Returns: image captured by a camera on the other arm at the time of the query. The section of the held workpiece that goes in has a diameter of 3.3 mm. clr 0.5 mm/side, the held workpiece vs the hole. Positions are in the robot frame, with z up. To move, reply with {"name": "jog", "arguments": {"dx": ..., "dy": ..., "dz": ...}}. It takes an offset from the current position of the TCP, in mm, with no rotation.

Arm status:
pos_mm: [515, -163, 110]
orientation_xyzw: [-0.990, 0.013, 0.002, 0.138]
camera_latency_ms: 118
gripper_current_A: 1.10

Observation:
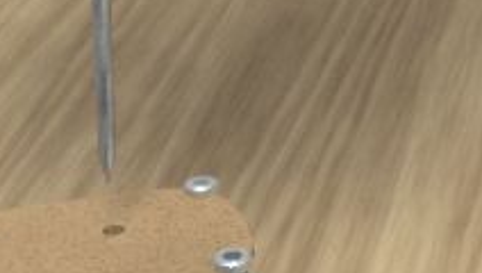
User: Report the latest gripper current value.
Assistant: 1.10 A
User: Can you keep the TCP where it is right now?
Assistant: {"name": "jog", "arguments": {"dx": 0, "dy": 0, "dz": 0}}
